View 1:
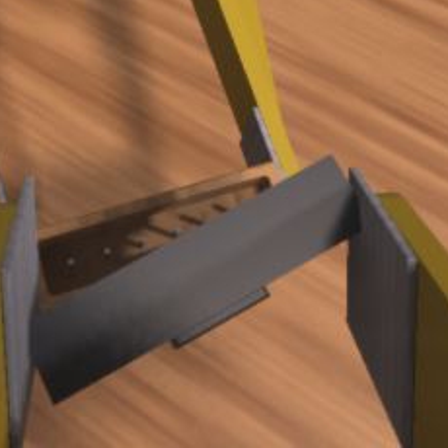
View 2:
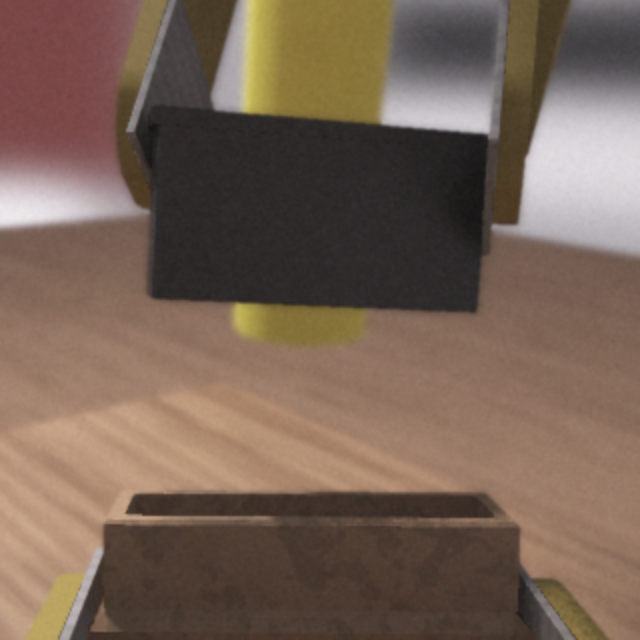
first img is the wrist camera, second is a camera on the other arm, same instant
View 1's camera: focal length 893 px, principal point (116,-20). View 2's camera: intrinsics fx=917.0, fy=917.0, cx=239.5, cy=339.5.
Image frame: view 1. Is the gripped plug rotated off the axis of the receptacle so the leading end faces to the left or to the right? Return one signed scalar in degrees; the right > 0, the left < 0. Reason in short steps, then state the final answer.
Leading end at (188,287)
20 mm back along its center line: (198,274)
If it were straight, that would be at (205,269)
The difference has a component of 7.3 px to the left
At about 8.87 px/mm, that's 7.3 / 8.87 = 0.8 mm
Its tail end leans asin(0.8 / 20) = 2° that way, so its leading end points to the right
Answer: 2

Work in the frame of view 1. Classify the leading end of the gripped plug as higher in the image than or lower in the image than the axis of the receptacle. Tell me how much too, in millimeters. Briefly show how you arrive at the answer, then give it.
Leading end at (188,287), receptacle at (161,233)
Gap along the axis ≈ 21.4 mm
Pushed straight in, it lands at (175,301)
Its miss has a component of 67.2 px toward the bottom of the picture
Scale that way ≈ 6.64 px/mm
Offset = 67.2 / 6.64 = 10.1 mm
Answer: 10.1 mm lower

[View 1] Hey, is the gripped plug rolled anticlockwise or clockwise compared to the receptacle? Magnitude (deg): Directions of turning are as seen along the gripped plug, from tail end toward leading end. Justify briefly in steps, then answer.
Across its leading end, its midline runs from (173,257) to (204,317)
Matched to the receptacle, that would run from (179,255) to (198,320)
So it's rolled about 12° anticlockwise
Answer: 12° anticlockwise

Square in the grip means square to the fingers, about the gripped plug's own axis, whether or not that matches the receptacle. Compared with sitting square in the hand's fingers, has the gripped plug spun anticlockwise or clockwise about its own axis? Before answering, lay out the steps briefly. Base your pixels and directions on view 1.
Across its leading end, its midline runs from (173,257) to (204,317)
Square in the fingers, that would run from (187,254) to (190,321)
So it's rolled about 26° anticlockwise
Answer: Anticlockwise

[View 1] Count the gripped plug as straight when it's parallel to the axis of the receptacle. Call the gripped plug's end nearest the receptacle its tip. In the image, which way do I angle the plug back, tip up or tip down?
Tip down

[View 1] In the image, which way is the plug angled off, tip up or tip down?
Tip up
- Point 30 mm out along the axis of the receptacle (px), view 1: (177,198)
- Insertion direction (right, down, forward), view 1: [-0.02, 0.41, 0.91]
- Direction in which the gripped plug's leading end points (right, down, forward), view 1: [0.02, 0.39, 0.92]
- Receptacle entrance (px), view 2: (307,505)
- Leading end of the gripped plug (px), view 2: (312,305)
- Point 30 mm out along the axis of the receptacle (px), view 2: (310,230)
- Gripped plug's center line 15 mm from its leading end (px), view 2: (319,177)
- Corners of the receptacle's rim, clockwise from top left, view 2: (134,493), (476,495), (497,518), (123,515)
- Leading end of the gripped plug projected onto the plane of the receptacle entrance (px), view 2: (309,481)
